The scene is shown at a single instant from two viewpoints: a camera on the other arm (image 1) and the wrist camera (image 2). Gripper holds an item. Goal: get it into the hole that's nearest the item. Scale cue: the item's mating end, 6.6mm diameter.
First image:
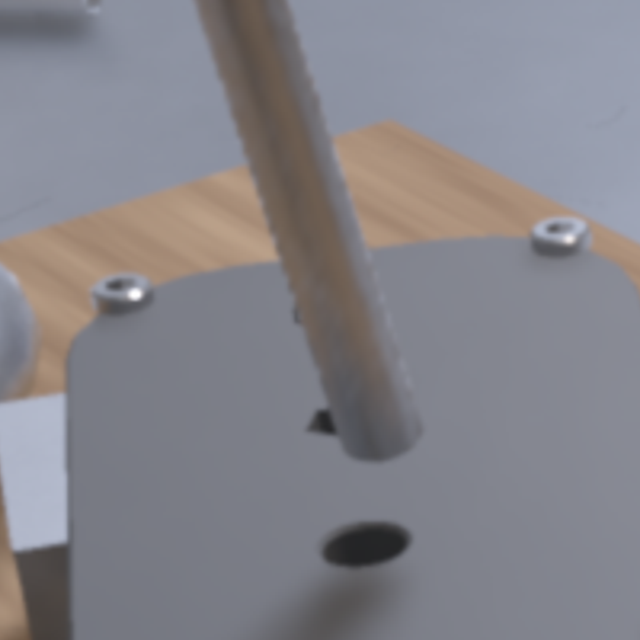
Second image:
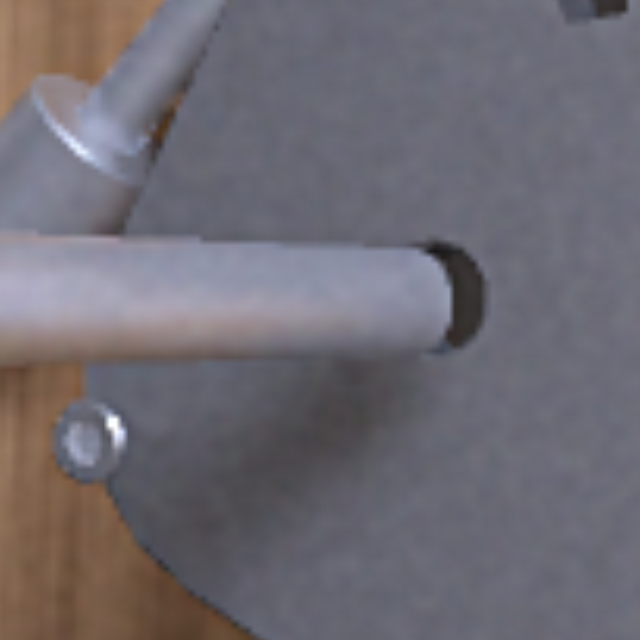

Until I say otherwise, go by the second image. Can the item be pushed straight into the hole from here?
No. Tilt the item's back end 10° to the near side, pivoting on its tip. Move the item 3 mm to the far side. Then push it straight in.
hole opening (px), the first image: (364, 544)
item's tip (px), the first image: (384, 442)
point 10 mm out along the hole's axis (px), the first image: (347, 430)
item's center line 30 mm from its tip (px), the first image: (274, 103)
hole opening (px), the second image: (433, 300)
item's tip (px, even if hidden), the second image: (415, 303)
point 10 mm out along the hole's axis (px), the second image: (354, 298)
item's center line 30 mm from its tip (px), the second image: (43, 299)
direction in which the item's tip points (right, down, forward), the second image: [0.58, 0.01, 0.81]
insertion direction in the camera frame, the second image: [0.43, 0.02, 0.90]
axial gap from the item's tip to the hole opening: 8 mm
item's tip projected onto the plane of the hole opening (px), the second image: (475, 304)
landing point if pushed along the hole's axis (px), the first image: (397, 532)
